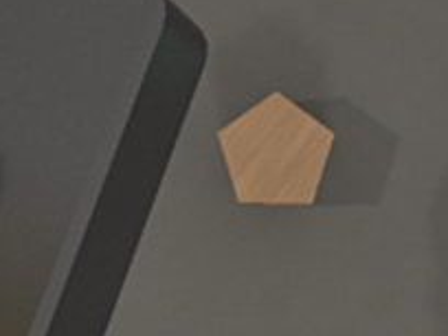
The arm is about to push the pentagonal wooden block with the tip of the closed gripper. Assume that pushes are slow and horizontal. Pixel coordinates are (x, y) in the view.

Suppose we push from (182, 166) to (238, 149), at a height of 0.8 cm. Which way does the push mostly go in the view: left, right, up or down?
right

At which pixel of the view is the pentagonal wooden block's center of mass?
(275, 156)

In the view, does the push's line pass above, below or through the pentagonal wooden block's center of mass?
Above it

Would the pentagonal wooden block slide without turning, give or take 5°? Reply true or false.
false
